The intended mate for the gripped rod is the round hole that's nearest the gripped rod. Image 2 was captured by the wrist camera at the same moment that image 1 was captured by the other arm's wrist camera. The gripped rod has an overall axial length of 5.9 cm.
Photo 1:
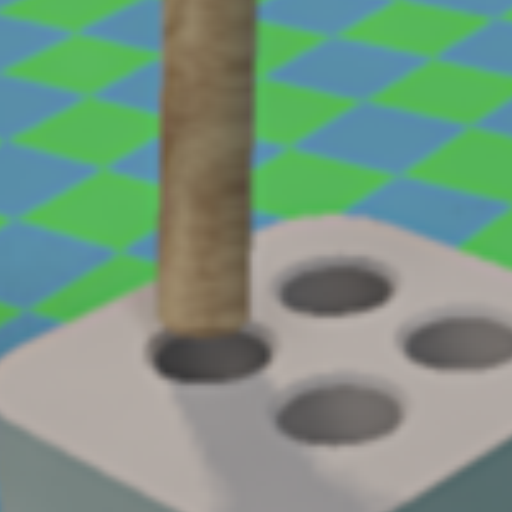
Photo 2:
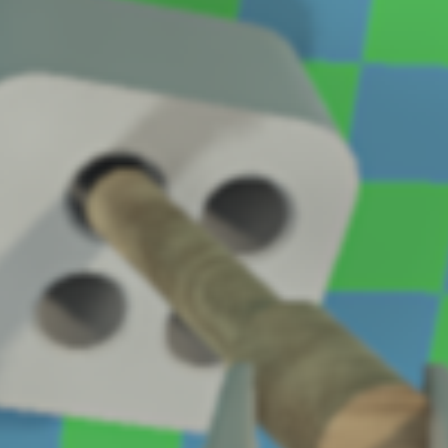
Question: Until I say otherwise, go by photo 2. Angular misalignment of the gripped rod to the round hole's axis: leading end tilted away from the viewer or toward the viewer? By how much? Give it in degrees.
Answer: 0 degrees

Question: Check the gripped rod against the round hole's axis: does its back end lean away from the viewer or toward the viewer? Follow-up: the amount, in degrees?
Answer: 0 degrees
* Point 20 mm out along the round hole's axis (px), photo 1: (195, 151)
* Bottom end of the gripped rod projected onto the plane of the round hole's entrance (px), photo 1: (204, 348)
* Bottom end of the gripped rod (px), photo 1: (202, 328)
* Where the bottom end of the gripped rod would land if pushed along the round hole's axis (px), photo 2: (116, 192)
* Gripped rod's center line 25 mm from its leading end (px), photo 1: (209, 56)
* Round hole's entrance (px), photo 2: (116, 198)
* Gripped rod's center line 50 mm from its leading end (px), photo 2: (330, 403)
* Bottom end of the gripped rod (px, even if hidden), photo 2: (118, 201)
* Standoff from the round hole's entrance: 2 mm
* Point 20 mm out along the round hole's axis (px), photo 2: (139, 285)
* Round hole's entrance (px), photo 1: (211, 349)

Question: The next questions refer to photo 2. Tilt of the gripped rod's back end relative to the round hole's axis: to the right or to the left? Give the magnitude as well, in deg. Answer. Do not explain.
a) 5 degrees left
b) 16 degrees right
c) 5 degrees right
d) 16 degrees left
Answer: b

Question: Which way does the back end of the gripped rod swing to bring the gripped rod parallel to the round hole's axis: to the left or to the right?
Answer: Left
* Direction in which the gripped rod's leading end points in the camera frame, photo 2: [-0.43, -0.32, 0.84]

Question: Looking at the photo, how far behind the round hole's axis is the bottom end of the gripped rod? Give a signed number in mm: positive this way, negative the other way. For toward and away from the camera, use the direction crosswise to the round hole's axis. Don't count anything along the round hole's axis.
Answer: -1
